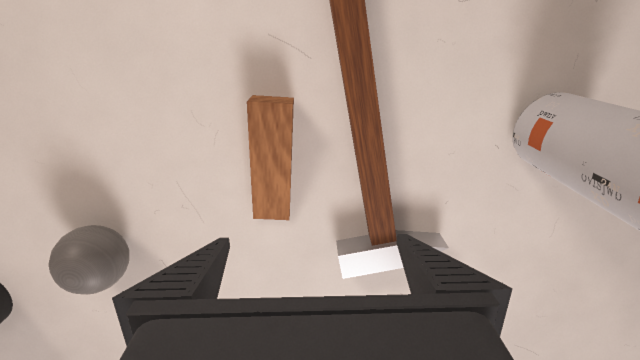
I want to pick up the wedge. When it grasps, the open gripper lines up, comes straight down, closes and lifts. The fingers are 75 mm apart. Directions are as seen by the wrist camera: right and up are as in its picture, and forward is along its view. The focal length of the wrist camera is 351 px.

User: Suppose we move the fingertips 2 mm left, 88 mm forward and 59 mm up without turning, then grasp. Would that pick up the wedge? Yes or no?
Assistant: No

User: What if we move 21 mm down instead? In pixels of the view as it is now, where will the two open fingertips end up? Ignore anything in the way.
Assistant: (229, 289) and (396, 285)

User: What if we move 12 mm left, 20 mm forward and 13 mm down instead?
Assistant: (216, 261) and (365, 258)

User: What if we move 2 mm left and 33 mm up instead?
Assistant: (225, 167) and (392, 165)

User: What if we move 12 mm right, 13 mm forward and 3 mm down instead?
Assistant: (261, 244) and (415, 240)

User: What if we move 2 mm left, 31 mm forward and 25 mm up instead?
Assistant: (240, 184) and (380, 182)

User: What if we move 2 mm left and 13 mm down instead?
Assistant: (225, 270) and (392, 266)

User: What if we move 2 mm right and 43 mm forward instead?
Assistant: (252, 228) and (383, 226)

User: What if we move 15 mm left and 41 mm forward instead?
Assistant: (220, 229) and (353, 227)
